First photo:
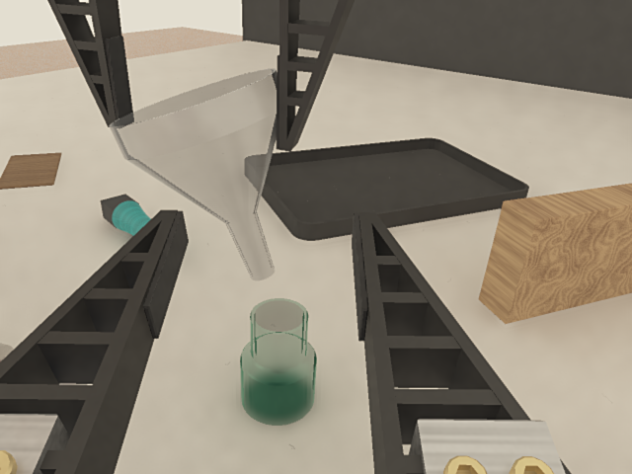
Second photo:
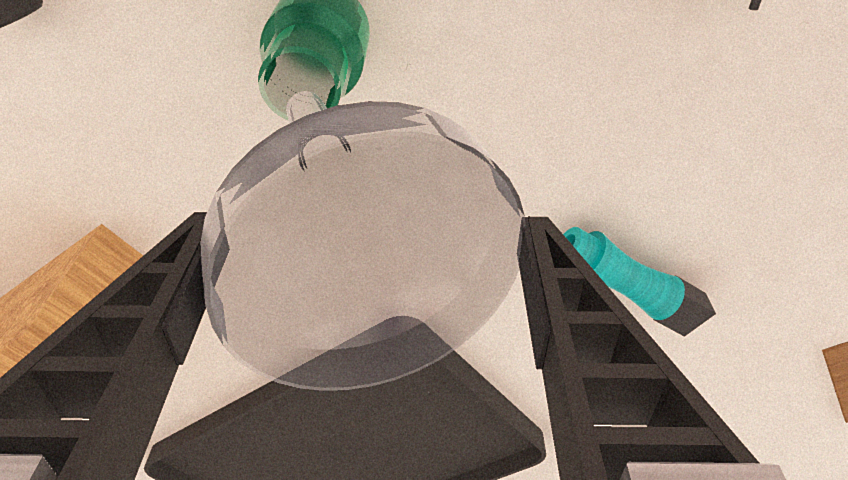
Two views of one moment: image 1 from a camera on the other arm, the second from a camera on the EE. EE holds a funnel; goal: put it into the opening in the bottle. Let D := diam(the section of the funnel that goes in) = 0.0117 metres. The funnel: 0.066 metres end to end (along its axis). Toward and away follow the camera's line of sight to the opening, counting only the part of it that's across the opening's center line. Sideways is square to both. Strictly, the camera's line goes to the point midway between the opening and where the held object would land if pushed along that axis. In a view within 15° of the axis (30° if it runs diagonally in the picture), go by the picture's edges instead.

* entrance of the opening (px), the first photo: (279, 315)
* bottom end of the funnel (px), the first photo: (263, 273)
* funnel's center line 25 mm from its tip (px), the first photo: (239, 213)
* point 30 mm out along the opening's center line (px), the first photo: (280, 249)
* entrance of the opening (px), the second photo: (299, 86)
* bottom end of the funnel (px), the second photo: (305, 109)
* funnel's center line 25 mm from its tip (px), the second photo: (326, 158)
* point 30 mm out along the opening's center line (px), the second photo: (278, 141)
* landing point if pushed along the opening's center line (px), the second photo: (317, 74)
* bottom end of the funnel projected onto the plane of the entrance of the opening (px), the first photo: (263, 318)
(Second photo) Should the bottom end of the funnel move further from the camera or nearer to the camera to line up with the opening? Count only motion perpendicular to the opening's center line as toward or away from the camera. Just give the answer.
further
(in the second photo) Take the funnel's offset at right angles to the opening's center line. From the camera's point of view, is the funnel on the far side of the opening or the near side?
The near side
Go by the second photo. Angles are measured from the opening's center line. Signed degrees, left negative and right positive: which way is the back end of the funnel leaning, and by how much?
+18°
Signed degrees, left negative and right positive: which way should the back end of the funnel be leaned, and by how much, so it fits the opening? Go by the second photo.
-18°
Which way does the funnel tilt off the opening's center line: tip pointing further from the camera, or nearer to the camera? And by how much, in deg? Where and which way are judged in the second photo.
9° further
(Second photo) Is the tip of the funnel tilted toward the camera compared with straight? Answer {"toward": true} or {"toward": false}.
{"toward": false}
